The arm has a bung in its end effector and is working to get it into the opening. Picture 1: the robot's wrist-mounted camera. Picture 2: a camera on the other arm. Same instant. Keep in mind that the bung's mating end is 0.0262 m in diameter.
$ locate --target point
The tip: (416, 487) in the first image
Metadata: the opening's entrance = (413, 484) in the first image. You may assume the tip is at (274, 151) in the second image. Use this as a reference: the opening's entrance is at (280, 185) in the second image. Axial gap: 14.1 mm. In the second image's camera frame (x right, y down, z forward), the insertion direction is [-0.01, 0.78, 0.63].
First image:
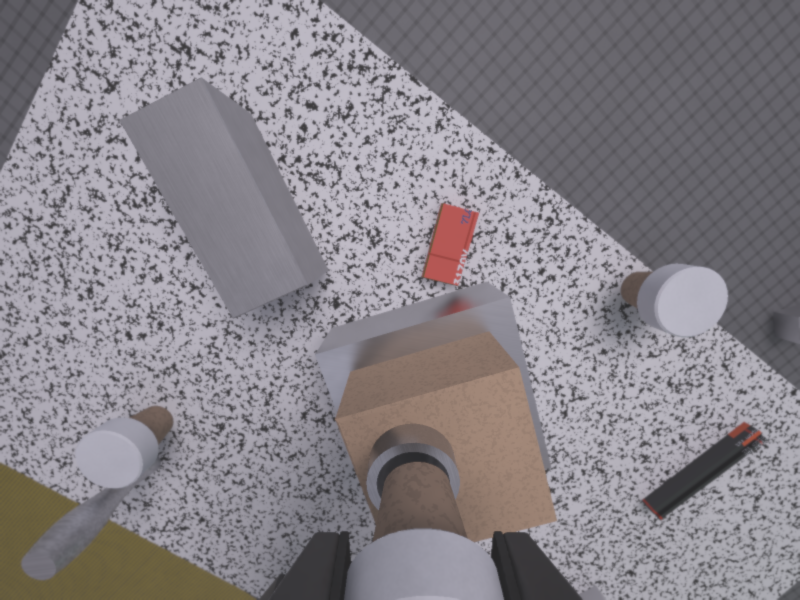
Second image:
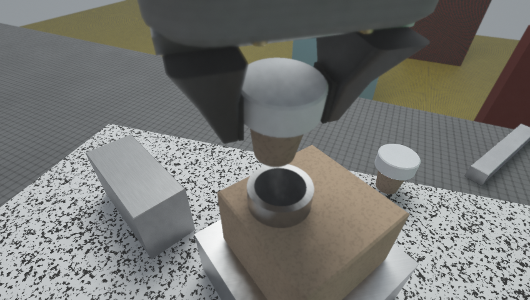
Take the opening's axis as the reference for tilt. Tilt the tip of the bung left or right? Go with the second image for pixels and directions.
Right
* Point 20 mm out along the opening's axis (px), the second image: (282, 155)

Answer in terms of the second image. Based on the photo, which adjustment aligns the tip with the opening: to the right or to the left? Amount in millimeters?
3.9 mm right
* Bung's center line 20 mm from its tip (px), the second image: (277, 120)

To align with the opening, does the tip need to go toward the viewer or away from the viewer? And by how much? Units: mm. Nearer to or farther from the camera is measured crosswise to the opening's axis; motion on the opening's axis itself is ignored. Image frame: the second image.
9.9 mm toward

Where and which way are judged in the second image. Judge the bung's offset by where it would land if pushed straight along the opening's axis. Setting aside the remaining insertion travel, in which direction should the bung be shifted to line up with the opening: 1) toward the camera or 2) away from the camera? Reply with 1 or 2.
1

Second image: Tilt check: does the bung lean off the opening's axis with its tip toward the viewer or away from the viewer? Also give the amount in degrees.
7 degrees away

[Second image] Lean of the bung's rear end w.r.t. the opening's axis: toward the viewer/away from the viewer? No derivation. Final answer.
Toward
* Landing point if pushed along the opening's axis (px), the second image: (273, 171)
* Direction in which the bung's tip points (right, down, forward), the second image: [-0.05, 0.69, 0.72]
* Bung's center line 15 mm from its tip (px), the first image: (419, 534)
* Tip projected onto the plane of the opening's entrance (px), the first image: (414, 458)
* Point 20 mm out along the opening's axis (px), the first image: (416, 531)
